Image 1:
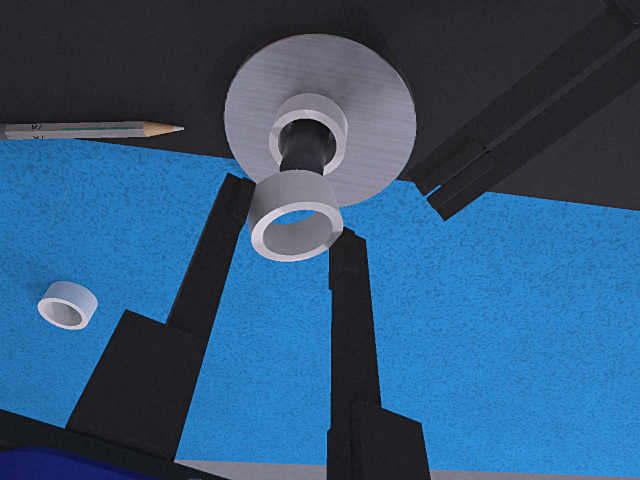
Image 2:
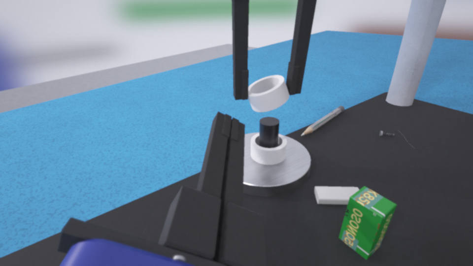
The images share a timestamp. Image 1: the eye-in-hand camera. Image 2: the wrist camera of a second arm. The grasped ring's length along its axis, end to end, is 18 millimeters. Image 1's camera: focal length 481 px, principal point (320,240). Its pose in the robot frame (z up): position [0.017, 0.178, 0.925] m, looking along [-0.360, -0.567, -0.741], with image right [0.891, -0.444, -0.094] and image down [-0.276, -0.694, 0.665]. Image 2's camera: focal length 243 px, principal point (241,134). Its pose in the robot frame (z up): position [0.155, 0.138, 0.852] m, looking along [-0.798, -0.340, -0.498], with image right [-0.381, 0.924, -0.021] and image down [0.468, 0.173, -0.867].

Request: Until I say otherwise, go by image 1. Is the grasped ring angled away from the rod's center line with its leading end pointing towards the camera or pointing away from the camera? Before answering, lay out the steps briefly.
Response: Leading end at (290,201)
10 mm back along its center line: (294,219)
If it were straight, that would be at (286,216)
The difference has a component of 2.1 px away from the camera
At about 1.8 px/mm, that's 2.1 / 1.8 = 1.2 mm
Its back end leans asin(1.2 / 10) = 7° that way, so its leading end points towards the camera
Final answer: Towards
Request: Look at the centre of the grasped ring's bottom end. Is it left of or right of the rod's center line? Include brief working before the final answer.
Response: Leading end at (290,201), rod at (301,171)
Gap along the axis ≈ 20.8 mm
Pushed straight on, it lands at (296,175)
Its miss has a component of 4.2 px left
Scale that way ≈ 2.14 px/mm
Offset = 4.2 / 2.14 = 2.0 mm
Final answer: Left
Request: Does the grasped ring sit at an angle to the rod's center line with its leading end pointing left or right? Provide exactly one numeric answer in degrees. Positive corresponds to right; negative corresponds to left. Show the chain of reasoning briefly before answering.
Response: Leading end at (290,201)
10 mm back along its center line: (294,219)
If it were straight, that would be at (286,216)
The difference has a component of 8.0 px right
At about 2.36 px/mm, that's 8.0 / 2.36 = 3.4 mm
Its back end leans asin(3.4 / 10) = 20° that way, so its leading end points left
Final answer: -20
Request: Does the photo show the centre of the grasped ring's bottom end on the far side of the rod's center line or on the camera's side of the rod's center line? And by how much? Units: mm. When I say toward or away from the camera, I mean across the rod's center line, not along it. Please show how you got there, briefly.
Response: Image 1: leading end at (290,201), rod at (301,171)
Image 2: leading end at (270,101), rod at (269,121)
Let g be the gap along the axis, d the offset away from image 1's camera, and s the offset to the right in image 1
s ≈ -2.0 mm
In image 1 it looks 13.9 mm out along the axis: 0.57 g + 0.82 d + 0.01 s = 13.9
In image 2 it looks 20.0 mm out along the axis: 0.89 g + 0.37 d - 0.26 s = 20.0
Solving: g = 20.9 mm, d = 2.5 mm
Final answer: Far side, 2.5 mm
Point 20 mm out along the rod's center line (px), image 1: (295,197)
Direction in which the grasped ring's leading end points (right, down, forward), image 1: [-0.22, -0.78, 0.59]
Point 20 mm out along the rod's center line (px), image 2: (270,103)
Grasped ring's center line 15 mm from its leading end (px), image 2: (265,88)
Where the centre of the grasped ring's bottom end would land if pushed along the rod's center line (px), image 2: (269,119)
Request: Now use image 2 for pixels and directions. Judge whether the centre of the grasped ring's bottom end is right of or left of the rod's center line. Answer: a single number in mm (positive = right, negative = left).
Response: +0.1
